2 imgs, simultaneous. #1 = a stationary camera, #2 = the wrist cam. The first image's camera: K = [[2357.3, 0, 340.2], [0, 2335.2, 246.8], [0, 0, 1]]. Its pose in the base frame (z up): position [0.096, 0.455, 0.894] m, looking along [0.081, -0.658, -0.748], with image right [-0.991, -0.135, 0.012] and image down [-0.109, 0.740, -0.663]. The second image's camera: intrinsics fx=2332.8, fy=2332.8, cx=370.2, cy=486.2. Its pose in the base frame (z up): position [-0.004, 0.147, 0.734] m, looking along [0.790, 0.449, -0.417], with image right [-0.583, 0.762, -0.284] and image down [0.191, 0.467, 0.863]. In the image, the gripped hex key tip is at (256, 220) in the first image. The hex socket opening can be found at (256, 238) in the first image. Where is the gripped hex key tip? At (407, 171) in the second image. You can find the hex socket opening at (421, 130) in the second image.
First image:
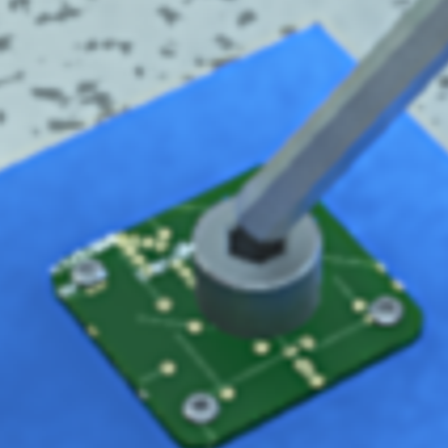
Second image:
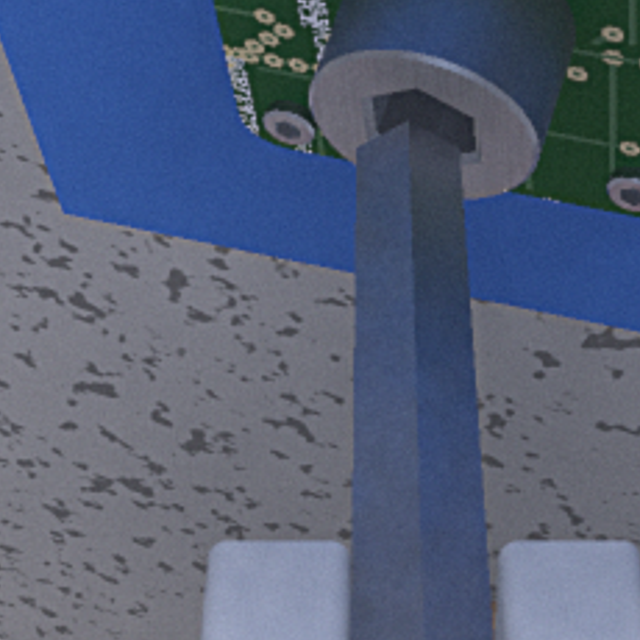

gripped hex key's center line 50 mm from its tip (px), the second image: (418, 538)
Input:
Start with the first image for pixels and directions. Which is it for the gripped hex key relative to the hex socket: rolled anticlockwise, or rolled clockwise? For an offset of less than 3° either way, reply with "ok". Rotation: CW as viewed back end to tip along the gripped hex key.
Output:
ok
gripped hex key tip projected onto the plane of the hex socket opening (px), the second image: (421, 130)
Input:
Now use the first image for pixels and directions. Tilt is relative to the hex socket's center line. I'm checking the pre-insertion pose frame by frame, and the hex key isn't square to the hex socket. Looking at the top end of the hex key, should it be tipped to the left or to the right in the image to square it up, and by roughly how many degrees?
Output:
To the left, about 33°
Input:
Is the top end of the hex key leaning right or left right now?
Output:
Right
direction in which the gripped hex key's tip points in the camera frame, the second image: [0.00, -0.57, 0.82]
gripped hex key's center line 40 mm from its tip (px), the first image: (410, 56)
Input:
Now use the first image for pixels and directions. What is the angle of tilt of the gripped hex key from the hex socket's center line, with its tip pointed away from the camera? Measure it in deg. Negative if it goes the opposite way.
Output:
0
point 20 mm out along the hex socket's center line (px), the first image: (254, 147)
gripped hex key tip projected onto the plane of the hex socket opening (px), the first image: (256, 238)
